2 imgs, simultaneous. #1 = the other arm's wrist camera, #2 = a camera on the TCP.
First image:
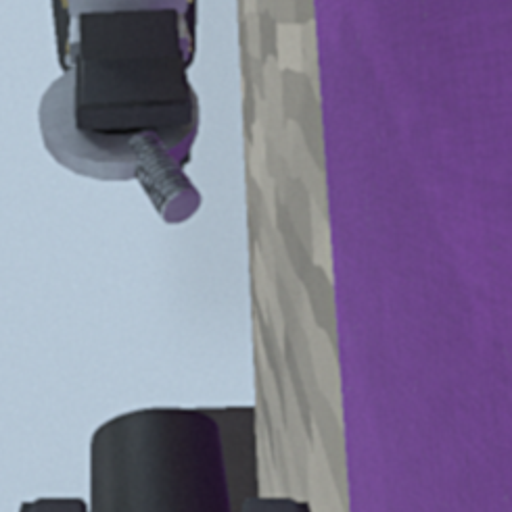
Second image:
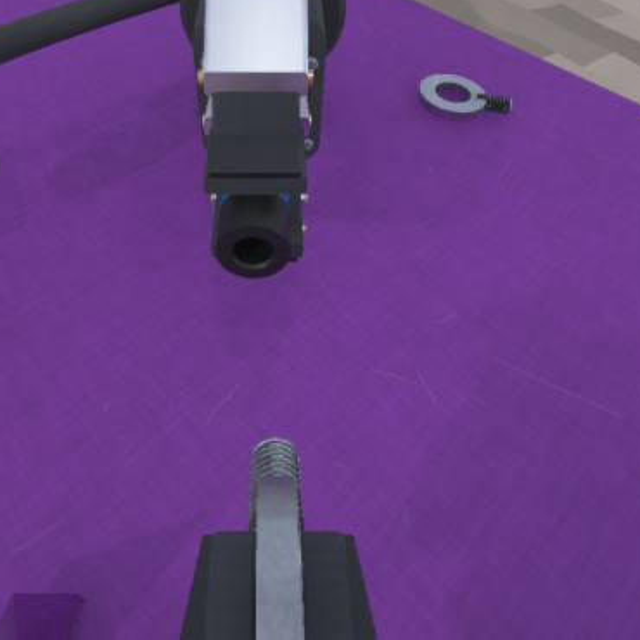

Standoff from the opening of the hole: 48.5 mm
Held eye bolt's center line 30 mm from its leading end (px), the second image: [277, 600]
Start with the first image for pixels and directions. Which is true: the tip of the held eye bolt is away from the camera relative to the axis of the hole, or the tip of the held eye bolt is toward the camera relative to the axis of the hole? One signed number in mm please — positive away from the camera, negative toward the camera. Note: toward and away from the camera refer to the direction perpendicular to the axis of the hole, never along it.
6.3
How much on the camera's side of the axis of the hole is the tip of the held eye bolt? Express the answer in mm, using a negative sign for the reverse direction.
-6.3
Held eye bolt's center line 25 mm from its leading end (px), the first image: [133, 134]
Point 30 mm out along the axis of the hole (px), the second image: [249, 352]
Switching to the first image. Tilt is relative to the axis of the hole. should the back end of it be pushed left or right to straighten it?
right
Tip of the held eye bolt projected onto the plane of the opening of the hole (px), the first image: [214, 450]
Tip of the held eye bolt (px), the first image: [182, 208]
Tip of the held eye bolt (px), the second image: [274, 456]
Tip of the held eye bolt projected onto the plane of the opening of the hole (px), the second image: [275, 276]
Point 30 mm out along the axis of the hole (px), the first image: [143, 269]
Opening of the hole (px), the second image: [253, 253]
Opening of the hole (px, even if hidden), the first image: [155, 438]
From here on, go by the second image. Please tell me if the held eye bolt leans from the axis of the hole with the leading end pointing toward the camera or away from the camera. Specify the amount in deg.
Away, 22 deg
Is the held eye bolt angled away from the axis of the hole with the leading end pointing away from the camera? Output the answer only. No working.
Yes
